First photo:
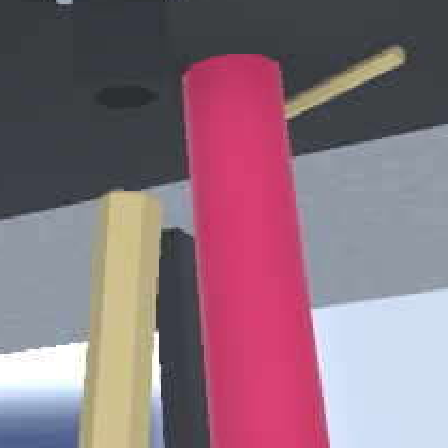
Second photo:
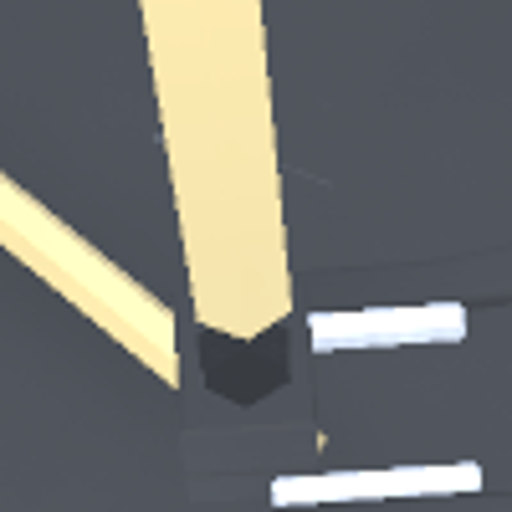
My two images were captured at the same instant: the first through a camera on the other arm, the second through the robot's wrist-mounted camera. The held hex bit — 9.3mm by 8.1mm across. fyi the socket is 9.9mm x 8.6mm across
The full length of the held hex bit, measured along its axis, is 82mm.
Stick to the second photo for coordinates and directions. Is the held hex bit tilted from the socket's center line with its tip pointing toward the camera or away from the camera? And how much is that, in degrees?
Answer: 7 degrees toward
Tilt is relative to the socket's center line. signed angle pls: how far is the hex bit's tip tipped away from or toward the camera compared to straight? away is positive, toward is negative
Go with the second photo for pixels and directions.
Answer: -7°
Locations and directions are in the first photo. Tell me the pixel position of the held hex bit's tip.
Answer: (130, 196)
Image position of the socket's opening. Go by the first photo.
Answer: (124, 97)
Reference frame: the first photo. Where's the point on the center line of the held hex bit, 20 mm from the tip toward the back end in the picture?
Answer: (120, 337)
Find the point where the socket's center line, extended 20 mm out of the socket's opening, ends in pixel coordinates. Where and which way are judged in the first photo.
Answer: (131, 226)
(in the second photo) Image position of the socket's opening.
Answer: (244, 357)
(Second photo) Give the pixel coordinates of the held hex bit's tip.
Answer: (242, 295)
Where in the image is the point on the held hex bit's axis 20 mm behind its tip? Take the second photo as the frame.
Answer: (225, 176)
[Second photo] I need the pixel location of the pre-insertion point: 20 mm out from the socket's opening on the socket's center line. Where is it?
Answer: (238, 276)
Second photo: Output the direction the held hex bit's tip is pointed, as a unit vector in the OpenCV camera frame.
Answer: [0.08, 0.52, 0.85]
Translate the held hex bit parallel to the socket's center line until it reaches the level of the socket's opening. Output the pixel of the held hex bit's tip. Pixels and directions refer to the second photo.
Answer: (246, 357)
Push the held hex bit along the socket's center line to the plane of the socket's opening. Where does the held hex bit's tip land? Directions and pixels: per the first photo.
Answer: (124, 96)
